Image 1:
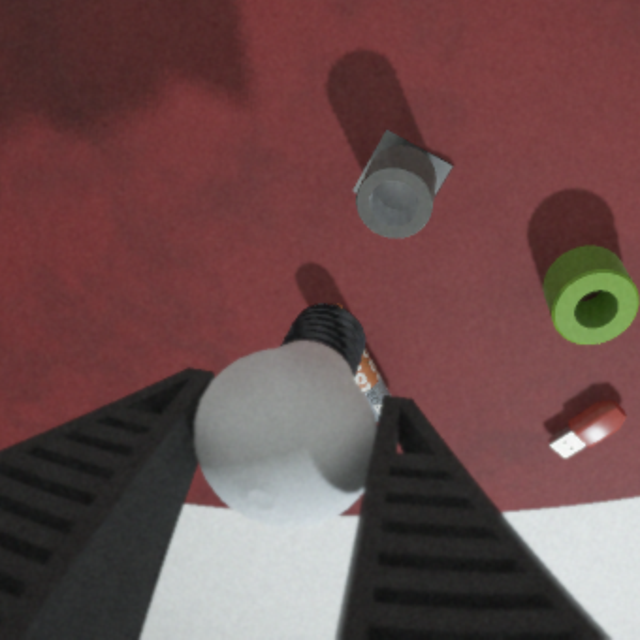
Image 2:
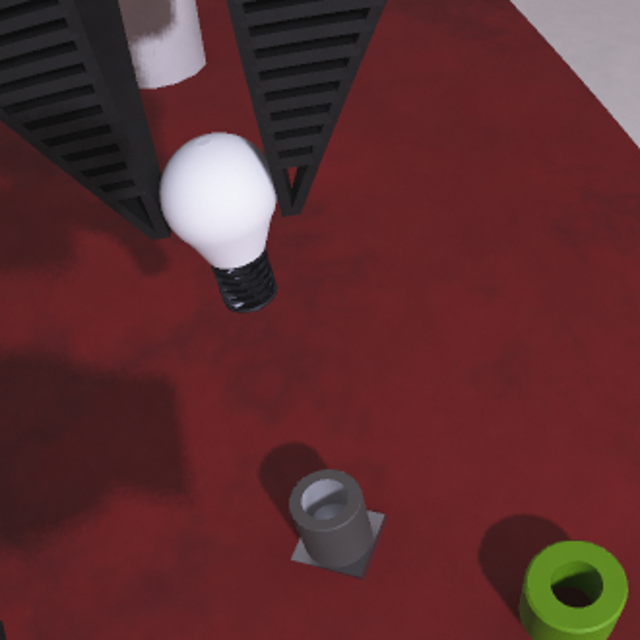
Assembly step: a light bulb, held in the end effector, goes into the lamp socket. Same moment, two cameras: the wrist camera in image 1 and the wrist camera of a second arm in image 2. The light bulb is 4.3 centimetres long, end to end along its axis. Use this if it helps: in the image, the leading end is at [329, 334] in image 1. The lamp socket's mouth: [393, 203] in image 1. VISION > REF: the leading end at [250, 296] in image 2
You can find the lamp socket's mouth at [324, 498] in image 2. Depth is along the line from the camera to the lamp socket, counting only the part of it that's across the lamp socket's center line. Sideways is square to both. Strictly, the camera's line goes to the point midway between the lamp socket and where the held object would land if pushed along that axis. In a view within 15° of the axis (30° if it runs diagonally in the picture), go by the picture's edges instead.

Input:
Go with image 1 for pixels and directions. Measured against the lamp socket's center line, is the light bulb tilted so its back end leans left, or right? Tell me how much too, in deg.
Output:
left, 1°
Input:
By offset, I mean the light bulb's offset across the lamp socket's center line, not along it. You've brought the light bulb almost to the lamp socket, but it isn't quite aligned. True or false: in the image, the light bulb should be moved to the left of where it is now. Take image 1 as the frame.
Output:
False
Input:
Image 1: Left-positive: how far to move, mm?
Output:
-4.4 mm
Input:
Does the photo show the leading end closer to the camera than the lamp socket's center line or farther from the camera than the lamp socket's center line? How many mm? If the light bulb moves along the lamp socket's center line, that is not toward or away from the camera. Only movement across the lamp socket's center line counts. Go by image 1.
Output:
closer, 4.4 mm
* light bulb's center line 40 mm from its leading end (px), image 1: [267, 484]
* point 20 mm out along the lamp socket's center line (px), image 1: [385, 230]
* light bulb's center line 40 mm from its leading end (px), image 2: [207, 154]
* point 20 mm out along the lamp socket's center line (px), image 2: [312, 461]
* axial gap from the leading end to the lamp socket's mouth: 81.4 mm
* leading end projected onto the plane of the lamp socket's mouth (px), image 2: [314, 486]
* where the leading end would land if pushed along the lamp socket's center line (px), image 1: [384, 186]
